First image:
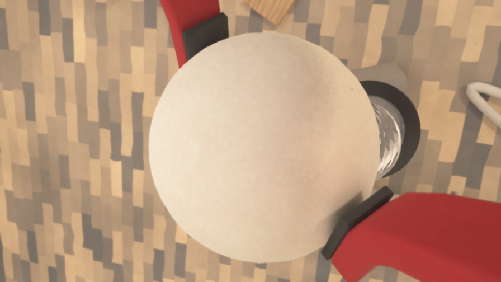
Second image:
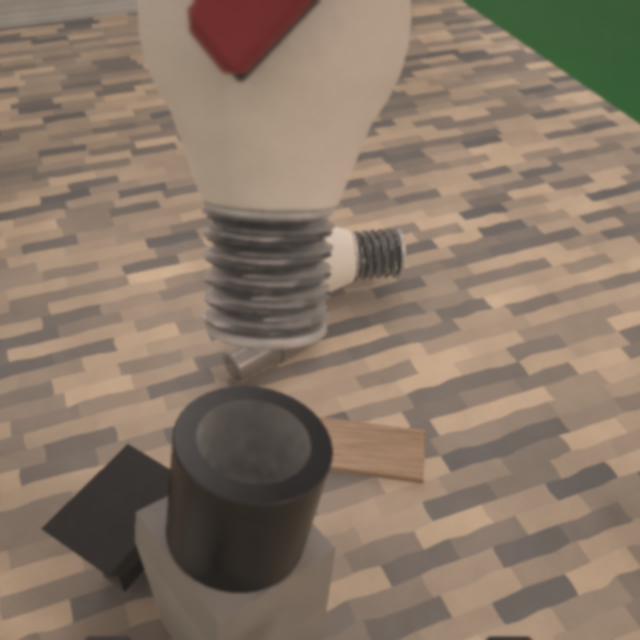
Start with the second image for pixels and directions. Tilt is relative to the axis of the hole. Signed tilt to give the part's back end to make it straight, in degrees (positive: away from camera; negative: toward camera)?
-18.0°
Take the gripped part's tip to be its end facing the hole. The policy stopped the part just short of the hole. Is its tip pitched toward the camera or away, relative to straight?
Its tip is pitched toward the camera.
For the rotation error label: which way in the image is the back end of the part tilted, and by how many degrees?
Left, 8.4°
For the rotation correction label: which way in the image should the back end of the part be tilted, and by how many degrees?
Right, 8.4°
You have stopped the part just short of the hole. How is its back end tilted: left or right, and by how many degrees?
Left, 8.4°
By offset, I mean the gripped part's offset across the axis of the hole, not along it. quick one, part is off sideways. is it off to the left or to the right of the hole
to the left
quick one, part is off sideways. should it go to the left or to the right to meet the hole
to the right
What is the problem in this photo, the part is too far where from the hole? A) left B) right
A
